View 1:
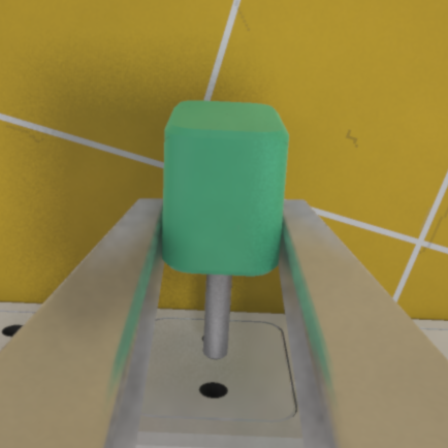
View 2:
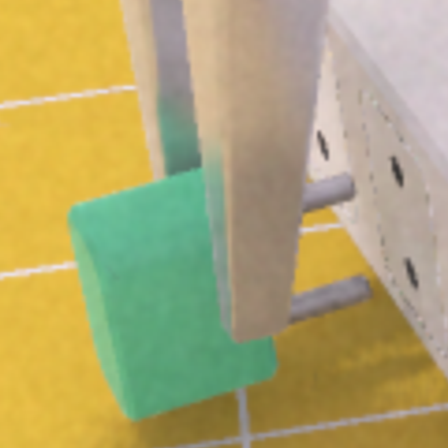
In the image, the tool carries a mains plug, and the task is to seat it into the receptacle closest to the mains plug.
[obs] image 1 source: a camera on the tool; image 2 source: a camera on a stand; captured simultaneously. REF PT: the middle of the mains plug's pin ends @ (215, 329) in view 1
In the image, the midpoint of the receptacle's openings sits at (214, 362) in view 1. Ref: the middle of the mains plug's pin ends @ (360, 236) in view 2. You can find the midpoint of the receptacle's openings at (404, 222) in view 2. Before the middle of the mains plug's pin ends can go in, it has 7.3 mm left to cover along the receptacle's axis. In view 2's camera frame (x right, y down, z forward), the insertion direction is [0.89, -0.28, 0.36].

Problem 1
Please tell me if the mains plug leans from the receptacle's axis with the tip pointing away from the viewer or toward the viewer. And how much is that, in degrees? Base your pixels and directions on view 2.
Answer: 0 degrees
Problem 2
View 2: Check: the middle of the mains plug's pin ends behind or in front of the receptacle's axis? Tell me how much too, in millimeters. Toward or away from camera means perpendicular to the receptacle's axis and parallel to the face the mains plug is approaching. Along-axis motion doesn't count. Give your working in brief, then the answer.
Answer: View 2: tip at (360, 236), receptacle at (404, 222)
View 1: tip at (215, 329), receptacle at (214, 362)
Let g be the gap along the axis, d the offset away from view 2's camera, and s the offset downward in view 2
s ≈ 0.0 mm
In view 2 it looks 7.1 mm out along the axis: 0.97 g + 0.23 d = 7.1
In view 1 it looks 0.0 mm across the axis (right is positive): 0.81 d - 0.58 s = 0.0
Solving: g = 7.3 mm, d = 0.0 mm
Answer: 0.0 mm
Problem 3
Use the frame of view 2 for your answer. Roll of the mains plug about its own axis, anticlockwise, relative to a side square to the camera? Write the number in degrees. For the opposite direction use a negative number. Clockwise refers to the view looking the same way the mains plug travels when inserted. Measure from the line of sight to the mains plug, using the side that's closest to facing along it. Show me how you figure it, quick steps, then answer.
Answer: Across its tip, its midline runs from (350, 173) to (369, 297)
Square to the camera, that would run from (337, 164) to (382, 308)
So it's rolled about 35° clockwise
Answer: -35
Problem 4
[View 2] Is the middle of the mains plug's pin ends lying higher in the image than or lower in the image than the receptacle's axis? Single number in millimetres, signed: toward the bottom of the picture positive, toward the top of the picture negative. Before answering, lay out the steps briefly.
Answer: Tip at (360, 236), receptacle at (404, 222)
Gap along the axis ≈ 7.3 mm
Pushed straight in, it lands at (404, 222)
Its miss has a component of 0.0 px toward the bottom of the picture
Scale that way ≈ 6.48 px/mm
Offset = 0.0 / 6.48 = 0.0 mm
Answer: 0.0
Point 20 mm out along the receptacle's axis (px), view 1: (218, 268)
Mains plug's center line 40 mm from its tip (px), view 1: (226, 122)
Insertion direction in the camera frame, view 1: [-0.04, 0.95, 0.32]
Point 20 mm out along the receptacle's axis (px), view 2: (280, 260)
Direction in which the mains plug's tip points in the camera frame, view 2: [0.89, -0.28, 0.35]
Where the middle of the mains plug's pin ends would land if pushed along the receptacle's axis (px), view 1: (214, 362)
